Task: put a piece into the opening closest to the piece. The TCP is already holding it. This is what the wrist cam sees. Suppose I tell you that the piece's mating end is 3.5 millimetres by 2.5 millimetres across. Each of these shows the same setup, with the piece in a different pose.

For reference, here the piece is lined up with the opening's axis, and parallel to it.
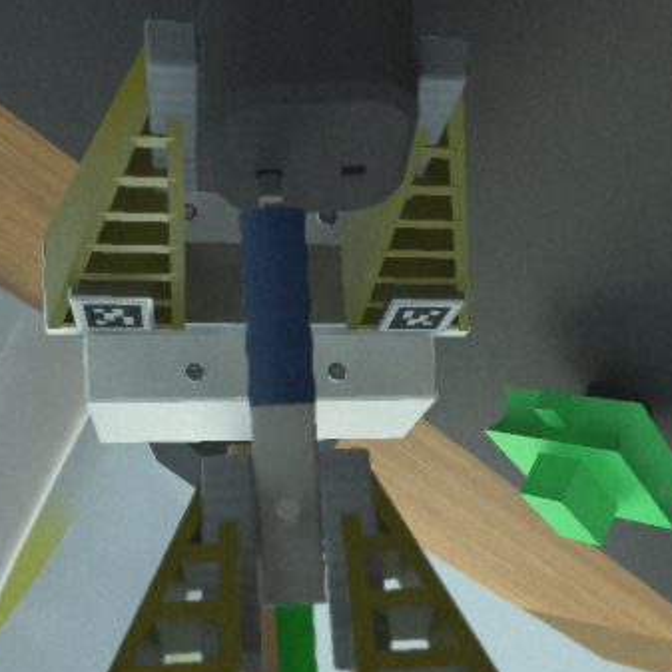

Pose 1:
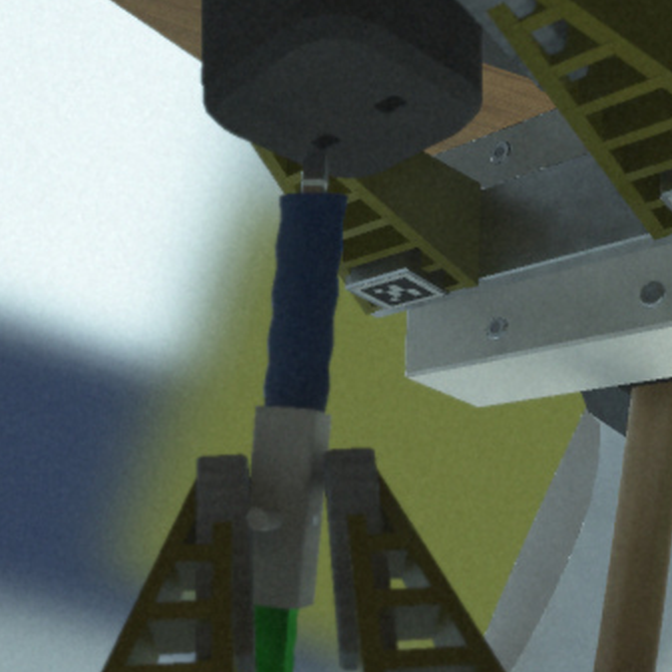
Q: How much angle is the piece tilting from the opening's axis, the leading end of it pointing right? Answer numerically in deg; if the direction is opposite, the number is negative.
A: 6.2
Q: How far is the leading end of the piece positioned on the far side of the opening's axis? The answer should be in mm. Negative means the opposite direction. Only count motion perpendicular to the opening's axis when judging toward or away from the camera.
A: -1.2
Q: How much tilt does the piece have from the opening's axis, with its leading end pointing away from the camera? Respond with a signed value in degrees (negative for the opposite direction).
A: -6.8
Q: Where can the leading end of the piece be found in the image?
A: (317, 154)
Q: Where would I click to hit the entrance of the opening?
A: (325, 142)

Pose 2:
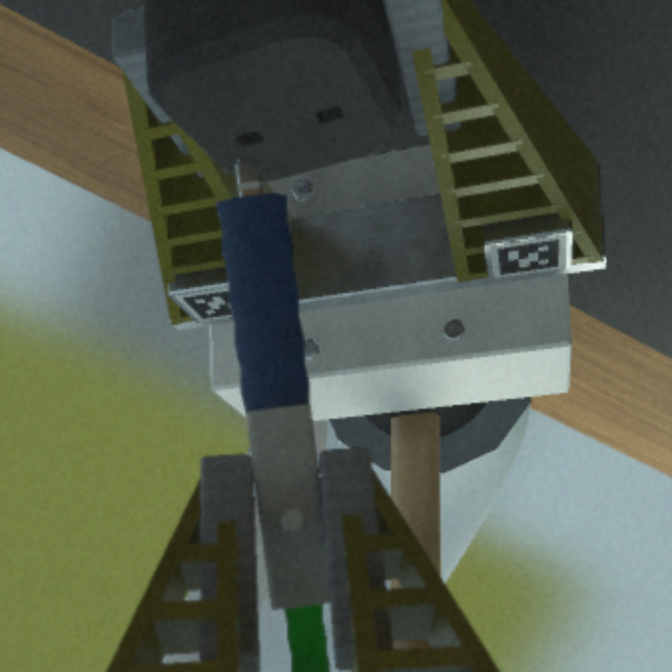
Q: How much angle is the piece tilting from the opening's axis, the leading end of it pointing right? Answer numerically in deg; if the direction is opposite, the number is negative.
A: -4.1
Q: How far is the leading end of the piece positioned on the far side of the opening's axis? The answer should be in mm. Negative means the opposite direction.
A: -3.0
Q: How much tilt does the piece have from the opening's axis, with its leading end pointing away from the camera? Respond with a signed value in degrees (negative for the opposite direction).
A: -7.8
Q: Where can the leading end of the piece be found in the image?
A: (246, 158)
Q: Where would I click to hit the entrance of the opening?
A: (249, 139)

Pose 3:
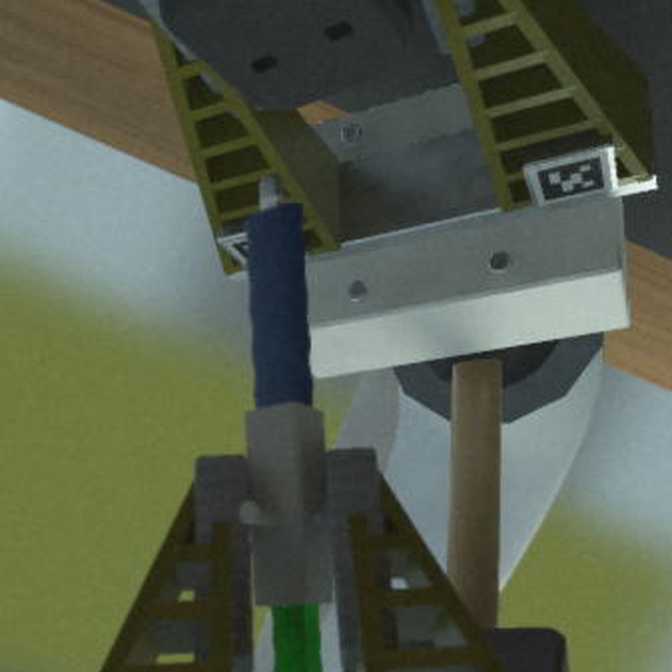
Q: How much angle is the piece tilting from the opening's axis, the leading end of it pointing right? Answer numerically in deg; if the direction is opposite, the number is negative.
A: 0.1
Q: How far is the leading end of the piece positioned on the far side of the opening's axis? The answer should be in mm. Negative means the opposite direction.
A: 0.0
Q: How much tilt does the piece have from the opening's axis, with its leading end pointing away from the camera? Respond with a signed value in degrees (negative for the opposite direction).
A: 0.2
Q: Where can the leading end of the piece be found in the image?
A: (271, 176)
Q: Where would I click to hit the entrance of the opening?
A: (264, 64)

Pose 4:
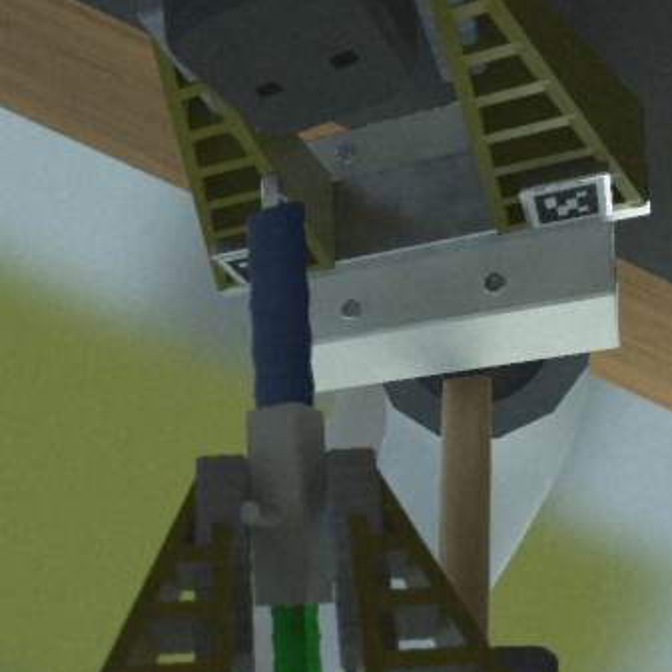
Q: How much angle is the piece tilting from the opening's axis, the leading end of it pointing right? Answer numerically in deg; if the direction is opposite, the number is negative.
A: 0.3
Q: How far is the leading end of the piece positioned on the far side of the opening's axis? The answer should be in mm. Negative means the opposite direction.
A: -0.2
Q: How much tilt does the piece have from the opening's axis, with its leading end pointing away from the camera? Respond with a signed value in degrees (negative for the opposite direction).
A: -0.3
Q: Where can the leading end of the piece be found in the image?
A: (272, 174)
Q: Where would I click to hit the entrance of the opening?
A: (268, 90)

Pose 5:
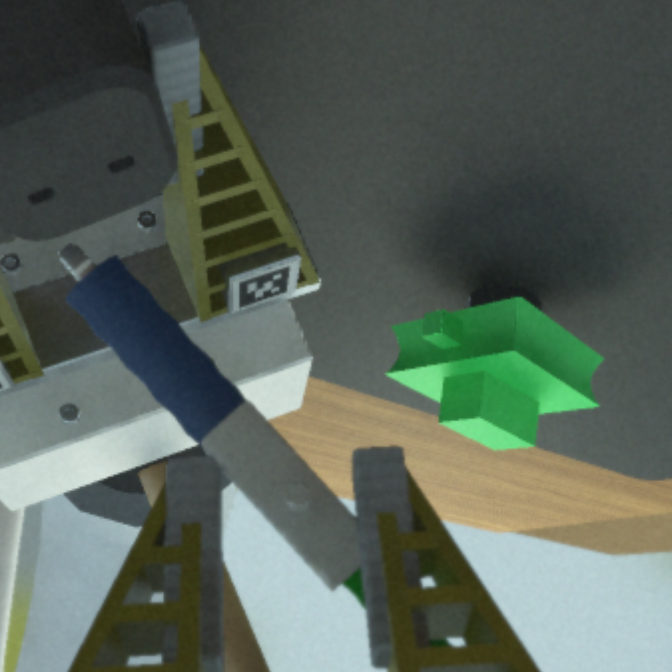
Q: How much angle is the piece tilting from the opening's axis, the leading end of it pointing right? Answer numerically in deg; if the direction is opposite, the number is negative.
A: -19.9
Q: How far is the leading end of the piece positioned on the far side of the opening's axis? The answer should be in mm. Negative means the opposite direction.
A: 1.5
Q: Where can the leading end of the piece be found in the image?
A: (65, 249)
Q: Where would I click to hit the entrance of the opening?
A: (42, 196)
